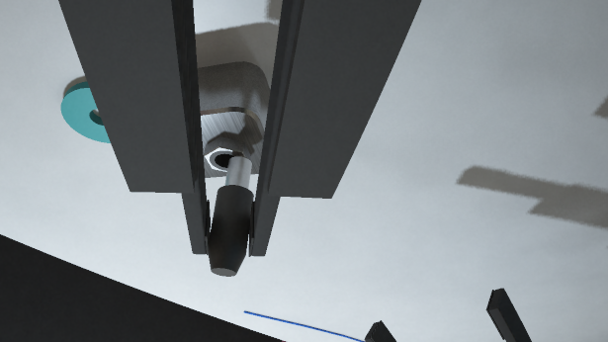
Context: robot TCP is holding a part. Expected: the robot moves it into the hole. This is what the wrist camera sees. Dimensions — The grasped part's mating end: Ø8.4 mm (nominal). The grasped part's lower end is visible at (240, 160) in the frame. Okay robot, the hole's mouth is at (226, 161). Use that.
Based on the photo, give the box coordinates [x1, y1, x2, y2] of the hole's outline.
[214, 153, 238, 167]
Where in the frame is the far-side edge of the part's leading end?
(240, 164)
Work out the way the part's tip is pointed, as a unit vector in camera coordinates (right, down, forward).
[0.14, -0.92, 0.37]
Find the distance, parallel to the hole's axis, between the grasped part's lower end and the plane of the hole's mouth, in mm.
1 mm
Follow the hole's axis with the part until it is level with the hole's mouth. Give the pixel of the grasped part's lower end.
(241, 156)
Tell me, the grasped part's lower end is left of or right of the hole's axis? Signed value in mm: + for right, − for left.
+5
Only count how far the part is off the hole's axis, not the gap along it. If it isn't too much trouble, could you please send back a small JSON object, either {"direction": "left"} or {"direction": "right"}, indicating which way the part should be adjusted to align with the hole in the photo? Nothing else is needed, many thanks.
{"direction": "left"}
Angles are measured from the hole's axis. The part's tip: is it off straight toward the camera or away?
Toward, by 3°.
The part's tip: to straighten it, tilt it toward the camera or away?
Away, by 3°.
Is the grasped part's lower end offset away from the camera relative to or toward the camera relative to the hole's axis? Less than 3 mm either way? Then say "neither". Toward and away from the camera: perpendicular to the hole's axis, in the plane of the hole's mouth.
Toward
